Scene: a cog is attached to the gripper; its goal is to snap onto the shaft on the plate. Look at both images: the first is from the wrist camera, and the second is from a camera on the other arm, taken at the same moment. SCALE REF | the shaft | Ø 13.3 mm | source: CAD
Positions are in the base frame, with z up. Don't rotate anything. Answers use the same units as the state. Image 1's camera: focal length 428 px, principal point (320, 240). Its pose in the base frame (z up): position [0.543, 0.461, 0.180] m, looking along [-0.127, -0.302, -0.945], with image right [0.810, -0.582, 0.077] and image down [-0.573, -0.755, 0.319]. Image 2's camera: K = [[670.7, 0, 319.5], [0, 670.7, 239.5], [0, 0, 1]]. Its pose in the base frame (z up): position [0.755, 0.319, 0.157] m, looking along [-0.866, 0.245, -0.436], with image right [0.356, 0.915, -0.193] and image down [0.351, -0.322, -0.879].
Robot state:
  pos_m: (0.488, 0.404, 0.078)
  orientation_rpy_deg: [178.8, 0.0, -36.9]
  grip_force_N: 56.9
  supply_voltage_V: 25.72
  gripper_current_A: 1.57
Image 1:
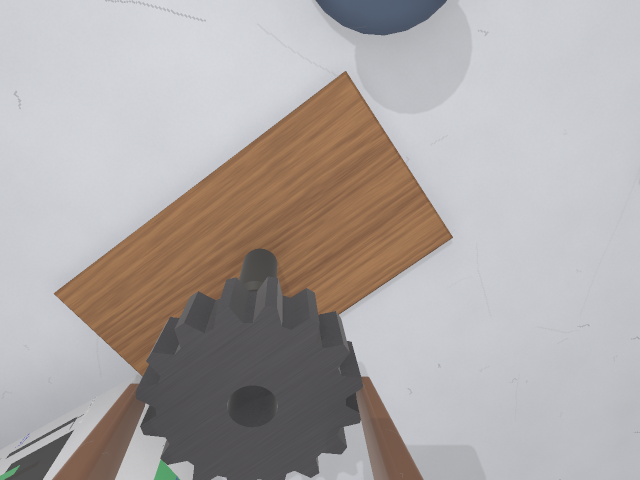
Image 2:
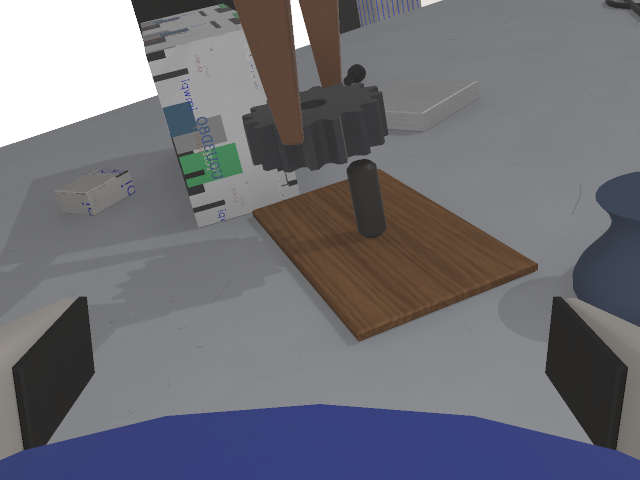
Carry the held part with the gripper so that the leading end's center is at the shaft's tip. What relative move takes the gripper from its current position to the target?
(0.009, 0.014, -0.010)

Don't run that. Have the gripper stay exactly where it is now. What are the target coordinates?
(0.488, 0.404, 0.078)
